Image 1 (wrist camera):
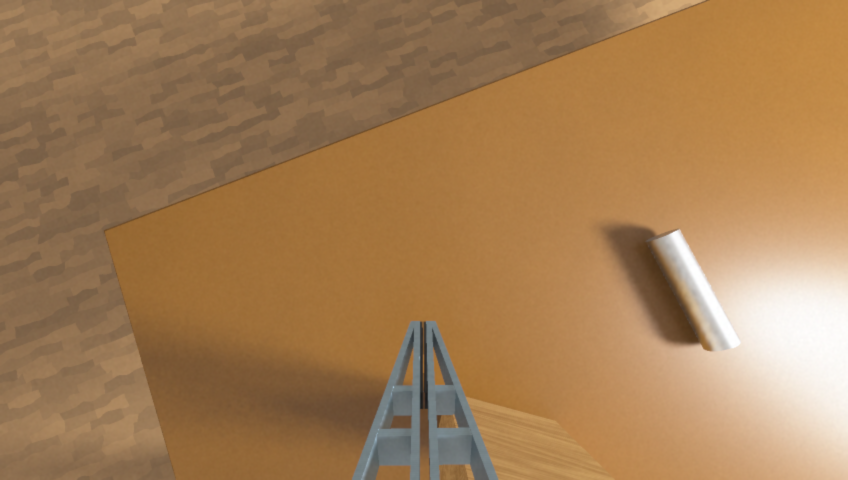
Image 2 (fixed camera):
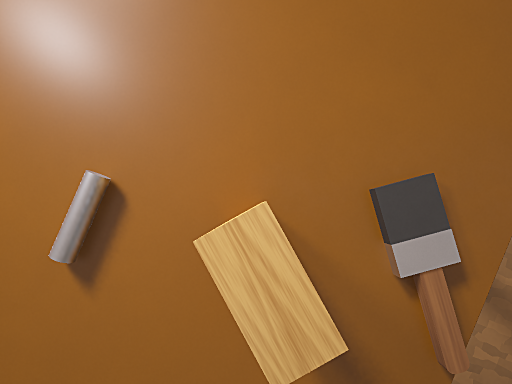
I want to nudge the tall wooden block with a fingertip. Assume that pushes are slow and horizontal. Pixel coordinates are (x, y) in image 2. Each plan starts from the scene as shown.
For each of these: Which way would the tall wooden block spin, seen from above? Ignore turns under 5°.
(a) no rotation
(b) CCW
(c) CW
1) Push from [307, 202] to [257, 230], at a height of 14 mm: b
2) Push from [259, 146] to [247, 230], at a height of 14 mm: b
